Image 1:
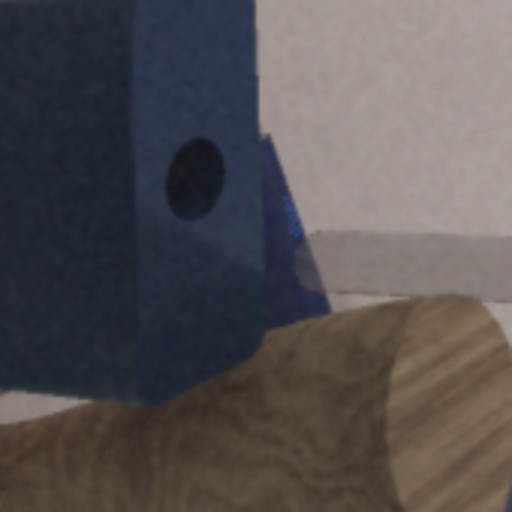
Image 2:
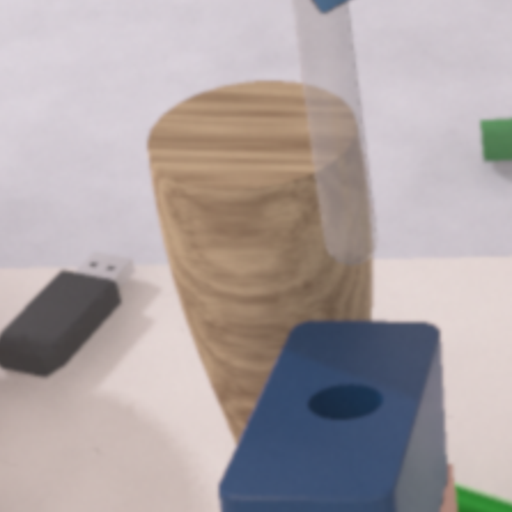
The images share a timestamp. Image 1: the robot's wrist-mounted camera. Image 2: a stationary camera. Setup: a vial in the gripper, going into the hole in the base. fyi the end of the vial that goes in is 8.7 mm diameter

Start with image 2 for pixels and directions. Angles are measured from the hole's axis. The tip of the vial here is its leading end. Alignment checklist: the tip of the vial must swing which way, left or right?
left
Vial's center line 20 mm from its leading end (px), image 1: (417, 264)
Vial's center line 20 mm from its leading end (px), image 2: (339, 148)
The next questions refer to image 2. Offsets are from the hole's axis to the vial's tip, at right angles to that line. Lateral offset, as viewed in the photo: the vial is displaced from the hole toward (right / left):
Right
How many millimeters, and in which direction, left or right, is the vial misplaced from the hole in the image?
3.2 mm, right
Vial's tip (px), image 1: (300, 259)
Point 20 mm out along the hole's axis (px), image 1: (299, 181)
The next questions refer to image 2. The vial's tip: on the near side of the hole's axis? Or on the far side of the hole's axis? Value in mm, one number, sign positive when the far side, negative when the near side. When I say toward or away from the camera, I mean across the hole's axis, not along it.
+10.6
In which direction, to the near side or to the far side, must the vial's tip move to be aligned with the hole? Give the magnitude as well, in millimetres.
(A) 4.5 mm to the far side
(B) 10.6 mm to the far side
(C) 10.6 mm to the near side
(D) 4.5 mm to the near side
C
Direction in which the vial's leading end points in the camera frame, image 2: [0.05, 0.91, 0.42]
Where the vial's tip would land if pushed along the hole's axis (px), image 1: (193, 253)
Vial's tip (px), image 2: (354, 262)
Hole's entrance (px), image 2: (345, 401)
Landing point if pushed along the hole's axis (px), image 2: (362, 370)
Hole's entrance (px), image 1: (196, 178)
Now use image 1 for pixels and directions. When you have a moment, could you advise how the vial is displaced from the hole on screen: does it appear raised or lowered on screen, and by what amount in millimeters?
Lowered, 10.9 mm
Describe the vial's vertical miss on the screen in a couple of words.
Too far down
